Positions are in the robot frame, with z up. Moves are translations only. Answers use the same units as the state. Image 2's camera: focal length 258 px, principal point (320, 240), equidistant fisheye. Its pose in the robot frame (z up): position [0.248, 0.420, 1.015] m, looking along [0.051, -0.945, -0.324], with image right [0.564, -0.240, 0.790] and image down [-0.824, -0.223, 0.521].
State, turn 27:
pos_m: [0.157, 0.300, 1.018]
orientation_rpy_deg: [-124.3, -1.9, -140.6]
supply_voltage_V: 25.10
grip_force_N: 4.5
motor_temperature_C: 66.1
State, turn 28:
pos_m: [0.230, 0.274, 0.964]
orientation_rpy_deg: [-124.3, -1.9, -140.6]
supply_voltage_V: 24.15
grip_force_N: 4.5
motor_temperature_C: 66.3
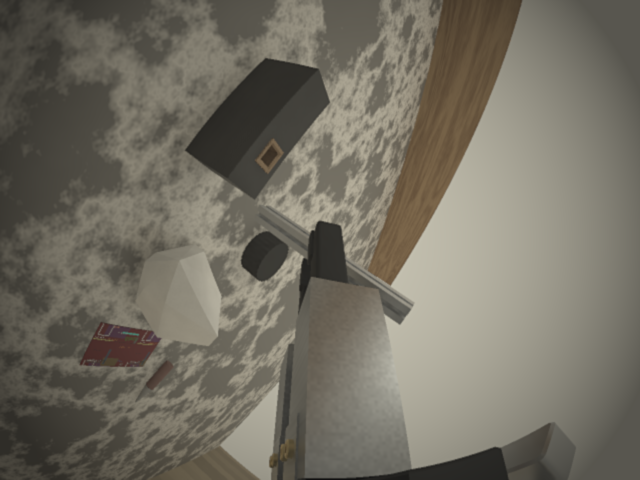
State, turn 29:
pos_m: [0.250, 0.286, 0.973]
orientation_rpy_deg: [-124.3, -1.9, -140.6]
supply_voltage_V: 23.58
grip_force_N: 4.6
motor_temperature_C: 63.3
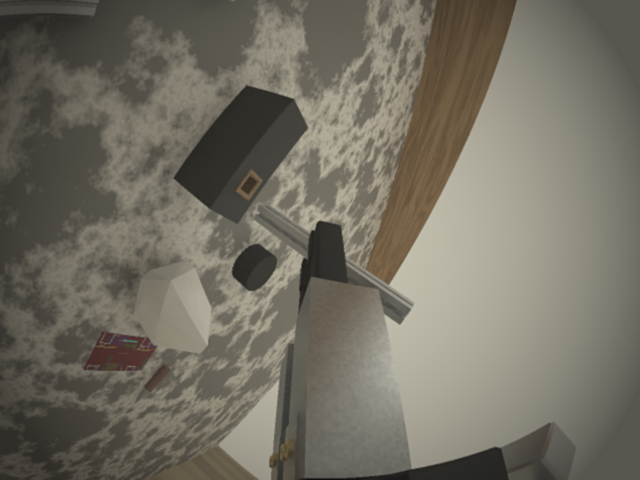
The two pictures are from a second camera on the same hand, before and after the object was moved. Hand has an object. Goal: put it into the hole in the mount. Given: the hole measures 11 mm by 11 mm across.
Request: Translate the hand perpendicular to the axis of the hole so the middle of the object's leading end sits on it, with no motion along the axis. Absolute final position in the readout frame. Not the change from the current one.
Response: [0.260, 0.286, 0.973]
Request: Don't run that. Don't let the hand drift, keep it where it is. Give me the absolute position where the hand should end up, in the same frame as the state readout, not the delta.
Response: [0.250, 0.286, 0.973]
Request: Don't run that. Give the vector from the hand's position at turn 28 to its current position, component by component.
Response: [0.020, 0.012, 0.009]
